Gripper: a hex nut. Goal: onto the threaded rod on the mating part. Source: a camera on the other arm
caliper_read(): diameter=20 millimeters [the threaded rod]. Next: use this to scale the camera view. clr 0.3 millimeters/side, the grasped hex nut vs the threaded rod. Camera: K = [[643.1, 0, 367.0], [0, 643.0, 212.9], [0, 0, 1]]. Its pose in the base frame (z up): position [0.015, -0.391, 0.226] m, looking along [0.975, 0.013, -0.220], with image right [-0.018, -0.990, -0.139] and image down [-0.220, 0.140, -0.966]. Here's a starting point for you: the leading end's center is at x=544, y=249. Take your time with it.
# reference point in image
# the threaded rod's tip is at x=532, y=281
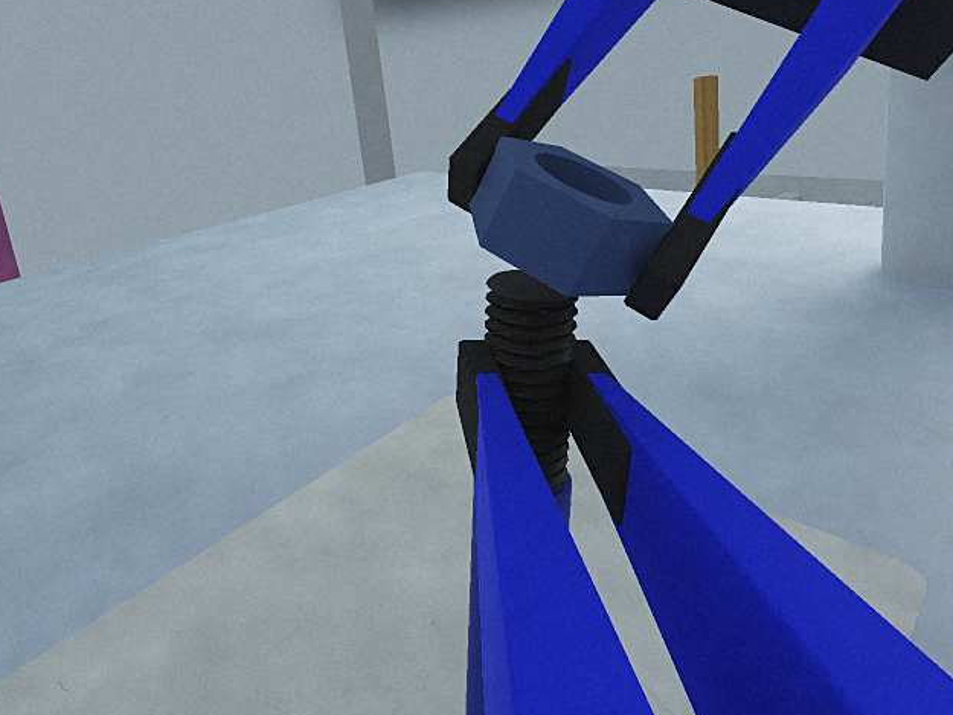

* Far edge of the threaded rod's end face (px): x=533, y=270
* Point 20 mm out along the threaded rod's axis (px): x=536, y=190
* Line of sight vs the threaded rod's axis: 73°
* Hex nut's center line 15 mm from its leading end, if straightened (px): x=548, y=177
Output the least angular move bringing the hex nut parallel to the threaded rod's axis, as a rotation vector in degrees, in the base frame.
[-19, 15, 3]
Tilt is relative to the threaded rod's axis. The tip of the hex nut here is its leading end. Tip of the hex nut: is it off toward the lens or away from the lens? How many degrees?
Away from the lens, 9°
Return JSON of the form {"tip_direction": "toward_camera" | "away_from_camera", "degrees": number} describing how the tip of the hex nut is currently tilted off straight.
{"tip_direction": "away_from_camera", "degrees": 9}
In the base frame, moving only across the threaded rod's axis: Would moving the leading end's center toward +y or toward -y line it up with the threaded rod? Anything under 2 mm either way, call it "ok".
ok
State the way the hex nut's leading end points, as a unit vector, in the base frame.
[0.22, 0.45, -0.86]
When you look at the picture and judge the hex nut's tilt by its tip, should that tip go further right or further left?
The tip should go further right.
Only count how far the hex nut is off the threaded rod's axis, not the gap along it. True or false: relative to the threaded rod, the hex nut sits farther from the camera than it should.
False
